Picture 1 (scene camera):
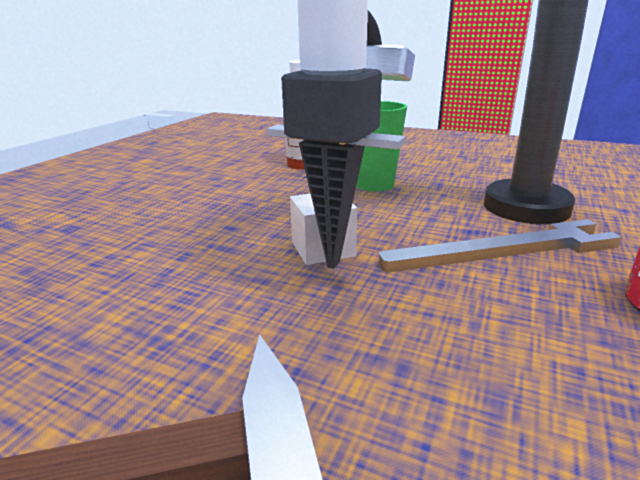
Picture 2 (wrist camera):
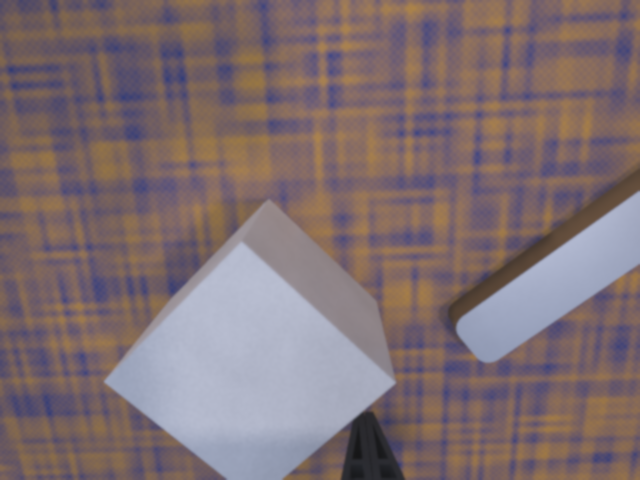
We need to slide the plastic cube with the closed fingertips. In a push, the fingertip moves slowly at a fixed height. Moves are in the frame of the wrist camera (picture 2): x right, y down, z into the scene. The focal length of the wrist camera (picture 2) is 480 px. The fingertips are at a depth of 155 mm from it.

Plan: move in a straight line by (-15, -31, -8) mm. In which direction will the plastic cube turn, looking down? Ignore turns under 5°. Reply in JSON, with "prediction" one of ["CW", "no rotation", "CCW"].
{"prediction": "CCW"}
